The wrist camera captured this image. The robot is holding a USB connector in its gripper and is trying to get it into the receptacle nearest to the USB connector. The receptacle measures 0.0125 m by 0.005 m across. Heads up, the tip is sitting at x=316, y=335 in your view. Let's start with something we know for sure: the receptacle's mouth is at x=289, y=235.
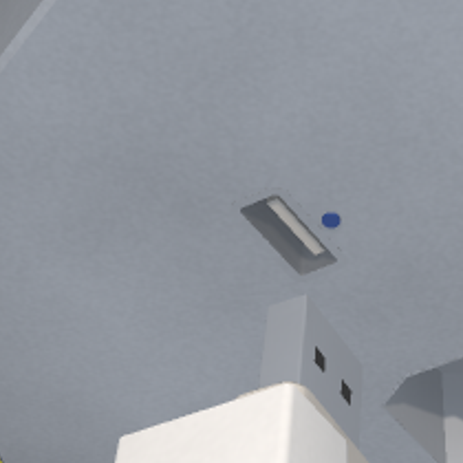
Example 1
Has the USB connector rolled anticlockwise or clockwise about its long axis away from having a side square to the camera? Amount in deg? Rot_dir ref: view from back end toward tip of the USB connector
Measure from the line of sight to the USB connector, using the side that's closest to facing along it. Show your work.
Across its tip, its midline runs from x=296, y=341 to x=336, y=329
Square to the camera, that would run from x=293, y=333 to x=339, y=337
So it's rolled about 32° anticlockwise
=> 32 deg anticlockwise
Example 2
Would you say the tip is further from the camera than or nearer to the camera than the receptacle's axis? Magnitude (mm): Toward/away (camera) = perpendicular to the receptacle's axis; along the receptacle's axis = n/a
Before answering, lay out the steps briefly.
Tip at x=316, y=335, receptacle at x=289, y=235
Gap along the axis ≈ 14.4 mm
Pushed straight in, it lands at x=319, y=226
Its miss has a component of 10.1 px nearer to the camera
Scale that way ≈ 6.31 px/mm
Offset = 10.1 / 6.31 = 1.6 mm
=> 1.6 mm nearer
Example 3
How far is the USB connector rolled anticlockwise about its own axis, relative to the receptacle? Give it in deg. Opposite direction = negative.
-3
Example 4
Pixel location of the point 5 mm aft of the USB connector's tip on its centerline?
x=312, y=376
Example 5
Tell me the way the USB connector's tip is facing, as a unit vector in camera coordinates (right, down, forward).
[0.07, -0.61, 0.79]
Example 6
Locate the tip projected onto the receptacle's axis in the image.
x=283, y=344
